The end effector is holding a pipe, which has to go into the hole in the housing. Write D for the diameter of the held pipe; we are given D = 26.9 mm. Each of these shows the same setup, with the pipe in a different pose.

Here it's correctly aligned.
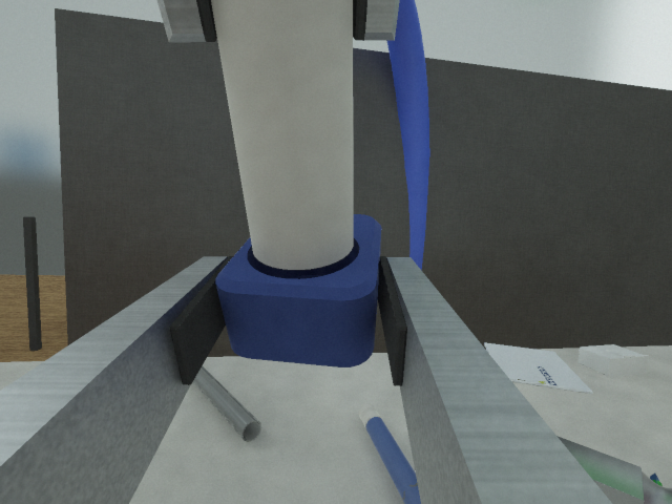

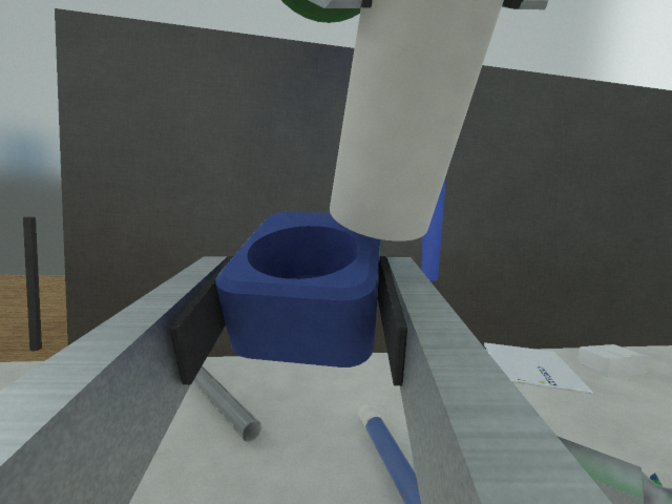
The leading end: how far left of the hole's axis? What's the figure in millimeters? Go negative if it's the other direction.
-20.5

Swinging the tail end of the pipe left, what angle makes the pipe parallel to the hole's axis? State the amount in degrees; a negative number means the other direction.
10

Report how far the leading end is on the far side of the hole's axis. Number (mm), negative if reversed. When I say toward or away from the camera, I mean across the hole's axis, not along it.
3.6

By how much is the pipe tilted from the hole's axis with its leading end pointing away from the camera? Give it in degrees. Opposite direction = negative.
2
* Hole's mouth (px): [303, 248]

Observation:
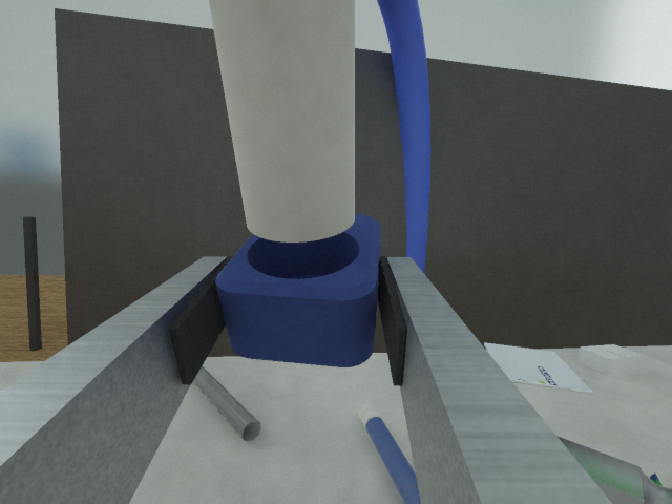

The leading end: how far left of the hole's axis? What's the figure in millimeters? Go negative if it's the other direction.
0.0

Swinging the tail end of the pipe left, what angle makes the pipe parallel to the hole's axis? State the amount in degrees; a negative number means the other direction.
0

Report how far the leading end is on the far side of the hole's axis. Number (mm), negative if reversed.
-2.4

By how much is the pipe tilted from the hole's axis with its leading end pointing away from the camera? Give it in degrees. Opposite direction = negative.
0
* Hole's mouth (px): [303, 248]

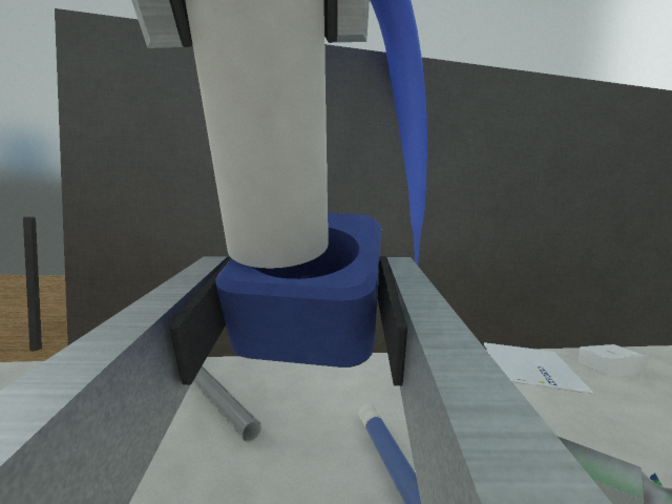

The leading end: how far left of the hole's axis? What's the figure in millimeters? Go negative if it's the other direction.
6.6

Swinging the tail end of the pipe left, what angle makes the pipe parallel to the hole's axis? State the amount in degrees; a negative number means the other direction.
2

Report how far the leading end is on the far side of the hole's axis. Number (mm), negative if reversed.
2.2

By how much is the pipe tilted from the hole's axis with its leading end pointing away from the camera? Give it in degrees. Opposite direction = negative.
-2
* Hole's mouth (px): [303, 248]
